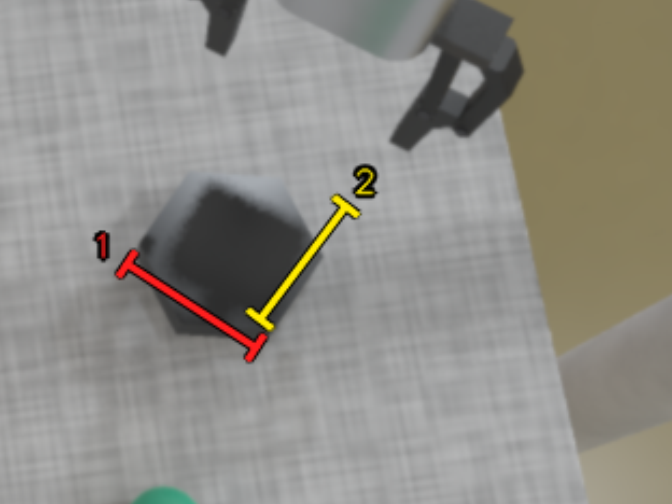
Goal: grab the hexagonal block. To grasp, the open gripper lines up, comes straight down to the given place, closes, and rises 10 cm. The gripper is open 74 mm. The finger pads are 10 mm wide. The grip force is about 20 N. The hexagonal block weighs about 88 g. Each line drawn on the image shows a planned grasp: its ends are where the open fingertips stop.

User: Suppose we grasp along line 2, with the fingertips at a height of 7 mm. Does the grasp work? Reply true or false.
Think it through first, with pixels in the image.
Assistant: Open fingertips: (260, 319) and (345, 206)
Way in: a finger hits the hexagonal block at (255, 329).
Answer: false
